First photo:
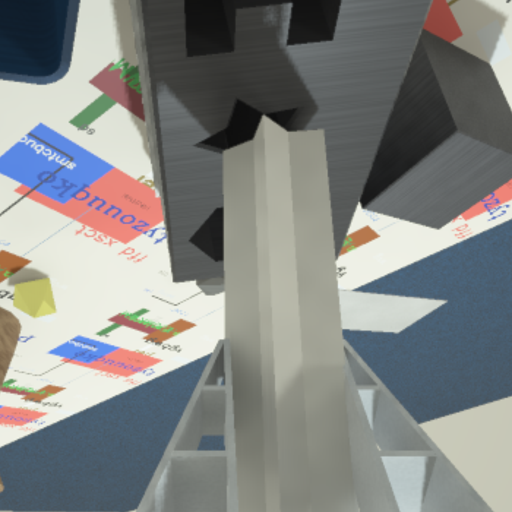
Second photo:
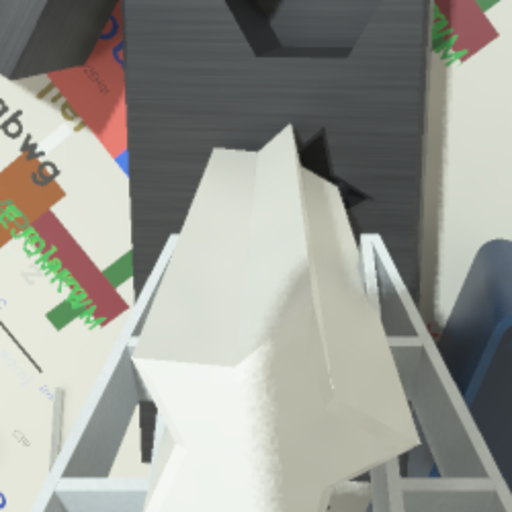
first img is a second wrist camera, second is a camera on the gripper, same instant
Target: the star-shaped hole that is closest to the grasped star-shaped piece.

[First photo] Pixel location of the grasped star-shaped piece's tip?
[275, 148]
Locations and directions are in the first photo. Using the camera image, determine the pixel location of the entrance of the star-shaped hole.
[252, 138]
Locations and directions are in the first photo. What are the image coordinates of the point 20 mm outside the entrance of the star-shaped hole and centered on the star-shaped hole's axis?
[264, 191]
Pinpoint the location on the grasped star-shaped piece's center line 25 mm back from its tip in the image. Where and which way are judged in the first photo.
[279, 215]
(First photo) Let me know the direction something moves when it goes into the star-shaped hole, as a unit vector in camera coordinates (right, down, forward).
[-0.16, -0.91, 0.39]
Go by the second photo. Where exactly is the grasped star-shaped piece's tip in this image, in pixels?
[269, 186]
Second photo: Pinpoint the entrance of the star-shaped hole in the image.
[300, 197]
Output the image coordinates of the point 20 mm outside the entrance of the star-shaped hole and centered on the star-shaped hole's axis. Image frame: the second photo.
[288, 217]
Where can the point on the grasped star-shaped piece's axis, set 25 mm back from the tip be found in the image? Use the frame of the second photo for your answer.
[269, 211]
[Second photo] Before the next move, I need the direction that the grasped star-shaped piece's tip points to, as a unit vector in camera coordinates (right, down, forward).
[0.00, -0.26, 0.97]
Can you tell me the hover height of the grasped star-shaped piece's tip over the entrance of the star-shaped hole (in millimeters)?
2.3
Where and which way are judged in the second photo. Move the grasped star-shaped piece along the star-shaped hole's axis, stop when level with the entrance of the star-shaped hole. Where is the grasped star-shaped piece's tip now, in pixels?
[271, 184]
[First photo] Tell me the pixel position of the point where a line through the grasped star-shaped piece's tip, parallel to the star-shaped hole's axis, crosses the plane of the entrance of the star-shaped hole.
[274, 142]
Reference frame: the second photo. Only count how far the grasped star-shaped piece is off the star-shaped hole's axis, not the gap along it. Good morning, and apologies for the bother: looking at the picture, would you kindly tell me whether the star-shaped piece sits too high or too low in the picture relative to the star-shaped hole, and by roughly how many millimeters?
Too high, by 3.1 mm
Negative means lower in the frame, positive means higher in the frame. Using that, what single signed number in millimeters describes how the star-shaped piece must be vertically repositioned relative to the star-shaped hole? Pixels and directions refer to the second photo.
-3.1 mm
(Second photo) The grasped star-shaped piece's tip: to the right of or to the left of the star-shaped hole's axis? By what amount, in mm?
7.2 mm left
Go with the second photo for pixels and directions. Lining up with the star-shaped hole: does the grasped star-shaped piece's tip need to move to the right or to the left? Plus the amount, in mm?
7.2 mm right
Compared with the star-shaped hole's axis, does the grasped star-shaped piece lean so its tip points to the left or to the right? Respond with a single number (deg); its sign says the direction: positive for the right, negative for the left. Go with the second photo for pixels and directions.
-9
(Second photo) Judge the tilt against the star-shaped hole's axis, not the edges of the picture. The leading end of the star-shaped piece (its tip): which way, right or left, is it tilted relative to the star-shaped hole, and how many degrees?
Left, 9°
